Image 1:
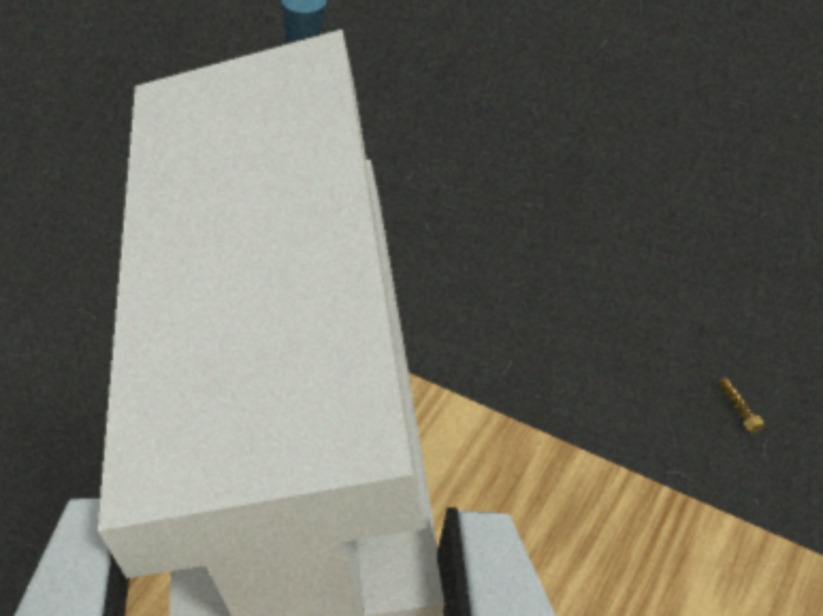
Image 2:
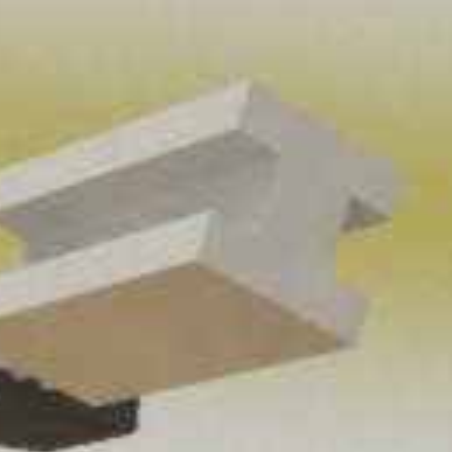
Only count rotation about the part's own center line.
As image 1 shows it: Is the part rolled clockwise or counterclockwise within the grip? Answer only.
Counterclockwise

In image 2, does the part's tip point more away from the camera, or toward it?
Toward

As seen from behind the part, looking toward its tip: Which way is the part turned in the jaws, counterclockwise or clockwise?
Counterclockwise
